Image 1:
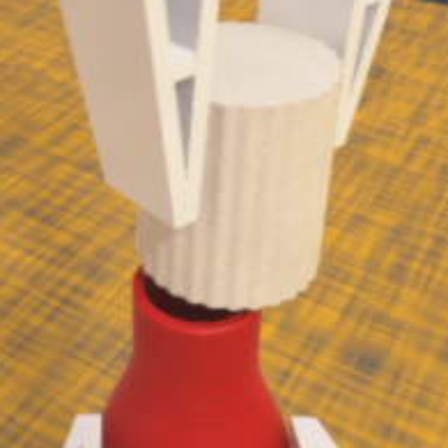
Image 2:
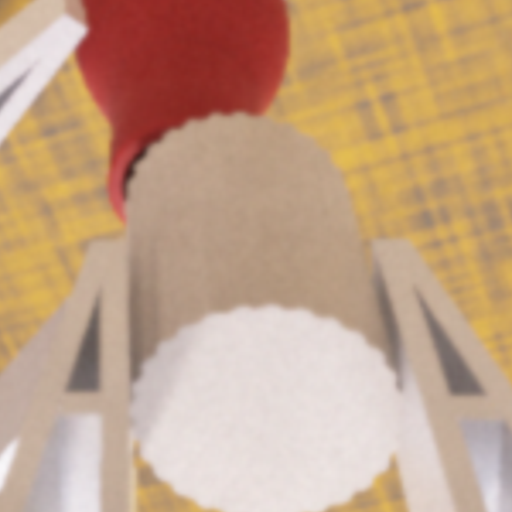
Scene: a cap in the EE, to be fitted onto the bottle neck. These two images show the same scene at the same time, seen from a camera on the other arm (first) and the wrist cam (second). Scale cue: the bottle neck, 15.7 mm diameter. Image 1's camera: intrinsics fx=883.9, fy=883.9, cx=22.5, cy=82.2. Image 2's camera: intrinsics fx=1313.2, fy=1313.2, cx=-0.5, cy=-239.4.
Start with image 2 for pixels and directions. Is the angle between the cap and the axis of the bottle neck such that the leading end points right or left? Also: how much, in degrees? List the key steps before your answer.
Leading end at (236, 207)
20 mm back along its center line: (258, 360)
If it were straight, that would be at (249, 361)
The difference has a component of 8.7 px right
At about 12.01 px/mm, that's 8.7 / 12.01 = 0.7 mm
Its back end leans asin(0.7 / 20) = 2° that way, so its leading end points left
Final answer: Left, 2°

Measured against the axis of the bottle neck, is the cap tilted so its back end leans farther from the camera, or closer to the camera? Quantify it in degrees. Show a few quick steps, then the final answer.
If it were straight, the cap would be seen about 38° from end-on
It's seen about 38° from end-on
Its back end leans 38 - 38 = 0°
Final answer: 0°
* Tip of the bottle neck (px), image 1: (196, 285)
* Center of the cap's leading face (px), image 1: (225, 250)
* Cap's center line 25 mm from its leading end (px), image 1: (238, 67)
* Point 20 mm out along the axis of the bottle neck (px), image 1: (200, 146)
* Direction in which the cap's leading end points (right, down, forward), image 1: [0.04, 0.89, 0.45]
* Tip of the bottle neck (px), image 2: (184, 190)
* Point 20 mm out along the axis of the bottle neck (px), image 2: (189, 336)
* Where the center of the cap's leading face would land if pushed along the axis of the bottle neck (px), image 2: (234, 189)
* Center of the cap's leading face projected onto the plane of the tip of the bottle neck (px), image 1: (224, 267)

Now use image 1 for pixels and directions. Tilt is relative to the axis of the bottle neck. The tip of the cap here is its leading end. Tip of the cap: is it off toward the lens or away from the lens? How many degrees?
Toward the lens, 2°

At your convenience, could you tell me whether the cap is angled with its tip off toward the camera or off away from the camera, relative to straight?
Toward
